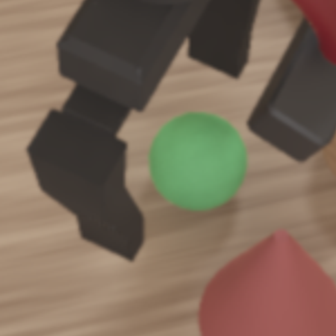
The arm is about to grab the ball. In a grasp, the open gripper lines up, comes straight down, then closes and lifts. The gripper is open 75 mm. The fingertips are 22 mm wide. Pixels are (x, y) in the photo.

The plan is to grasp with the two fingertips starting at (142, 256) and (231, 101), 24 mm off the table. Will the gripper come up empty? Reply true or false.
false
